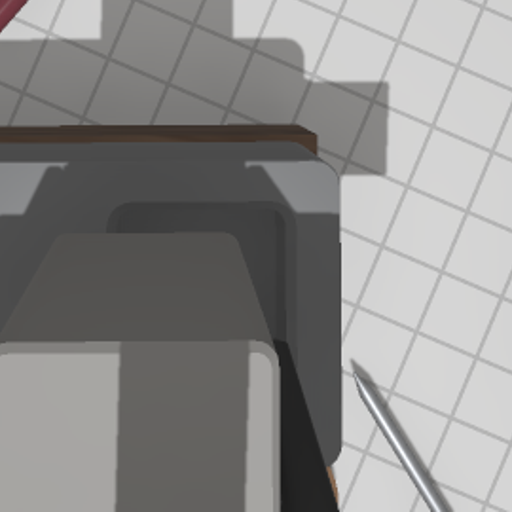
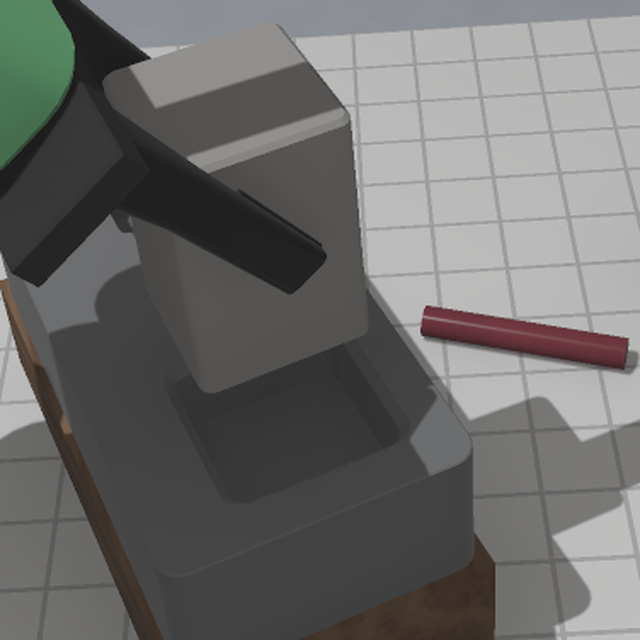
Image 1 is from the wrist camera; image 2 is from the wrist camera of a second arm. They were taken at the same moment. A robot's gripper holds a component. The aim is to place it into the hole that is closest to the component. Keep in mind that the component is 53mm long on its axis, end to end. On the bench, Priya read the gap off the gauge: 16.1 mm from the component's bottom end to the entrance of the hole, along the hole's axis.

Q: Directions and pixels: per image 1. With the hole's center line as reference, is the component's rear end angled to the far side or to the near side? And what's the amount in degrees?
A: 1° to the far side
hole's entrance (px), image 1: [201, 296]
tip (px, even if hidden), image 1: [146, 324]
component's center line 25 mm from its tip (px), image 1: [141, 385]
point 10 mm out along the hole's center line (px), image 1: [204, 313]
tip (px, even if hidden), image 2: [255, 309]
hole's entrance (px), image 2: [284, 403]
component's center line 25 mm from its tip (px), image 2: [241, 213]
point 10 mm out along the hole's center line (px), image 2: [280, 368]
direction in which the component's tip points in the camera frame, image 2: [0.08, 0.76, 0.64]
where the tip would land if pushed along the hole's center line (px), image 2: [263, 366]
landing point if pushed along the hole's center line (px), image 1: [148, 296]
